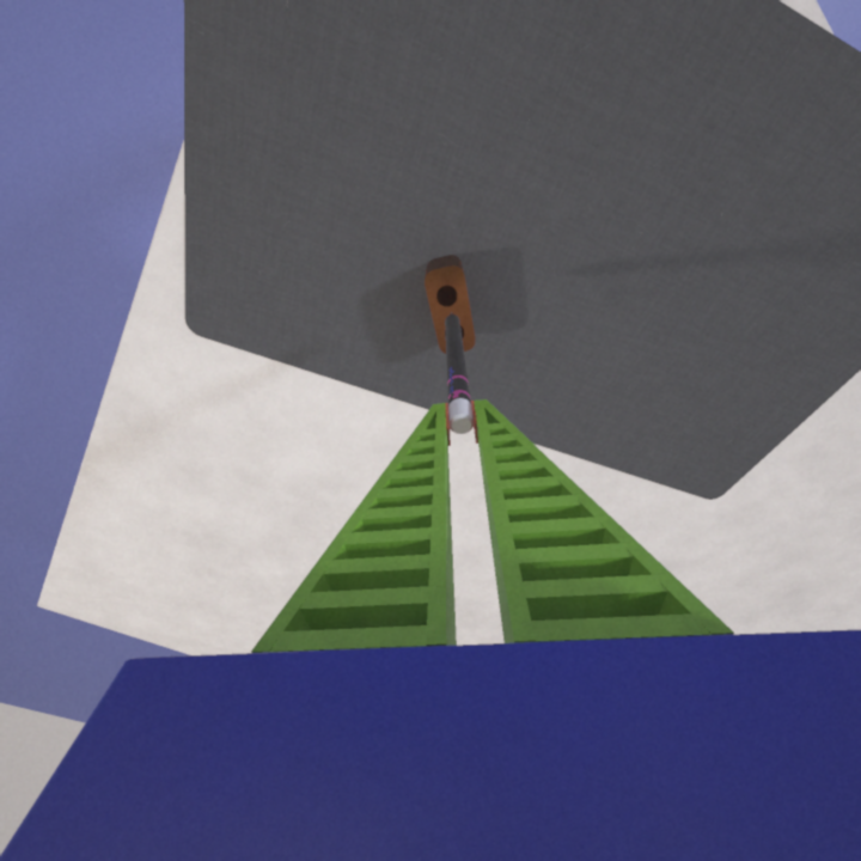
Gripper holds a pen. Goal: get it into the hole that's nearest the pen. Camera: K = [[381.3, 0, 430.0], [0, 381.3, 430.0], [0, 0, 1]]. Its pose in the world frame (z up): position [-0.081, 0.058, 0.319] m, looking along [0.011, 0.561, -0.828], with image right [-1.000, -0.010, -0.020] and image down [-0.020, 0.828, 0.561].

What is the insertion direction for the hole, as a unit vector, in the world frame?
[0.00, 0.00, -1.00]
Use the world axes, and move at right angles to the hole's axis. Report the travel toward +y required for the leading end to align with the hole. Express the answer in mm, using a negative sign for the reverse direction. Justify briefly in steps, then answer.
Move to the right ≈ -2.4 mm, along [-1.00, -0.01, 0.00]
Move toward the bottom of the picture ≈ -1.2 mm, along [-0.01, 1.00, 0.00]
y: -2.4 × -0.01 + -1.2 × 1.0 = -1.2 mm
Answer: -1.2
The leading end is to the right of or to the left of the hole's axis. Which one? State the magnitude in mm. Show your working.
Leading end at (451, 313), hole at (447, 296)
Gap along the axis ≈ 35.1 mm
Pushed straight in, it lands at (450, 297)
Its miss has a component of 3.3 px to the right
Scale that way ≈ 1.41 px/mm
Offset = 3.3 / 1.41 = 2.3 mm
Answer: 2.3 mm right
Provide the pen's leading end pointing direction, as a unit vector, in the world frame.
[0.00, 0.00, -1.00]
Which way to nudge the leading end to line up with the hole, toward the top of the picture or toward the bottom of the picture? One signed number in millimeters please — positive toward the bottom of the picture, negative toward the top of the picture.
-1.2
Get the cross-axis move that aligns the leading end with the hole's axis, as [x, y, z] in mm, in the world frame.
[2.4, -1.2, 0.0]
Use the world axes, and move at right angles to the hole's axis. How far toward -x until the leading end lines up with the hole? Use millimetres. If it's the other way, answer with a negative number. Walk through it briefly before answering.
Move to the right ≈ -2.4 mm, along [-1.00, -0.01, 0.00]
Move toward the bottom of the picture ≈ -1.2 mm, along [-0.01, 1.00, 0.00]
x: -2.4 × -1.0 + -1.2 × -0.01 = 2.4 mm
Answer: -2.4
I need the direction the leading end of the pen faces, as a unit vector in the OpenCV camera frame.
[0.02, -0.56, 0.83]
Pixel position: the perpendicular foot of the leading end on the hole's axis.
(447, 311)
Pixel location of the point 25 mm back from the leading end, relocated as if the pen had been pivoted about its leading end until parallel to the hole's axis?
(452, 326)
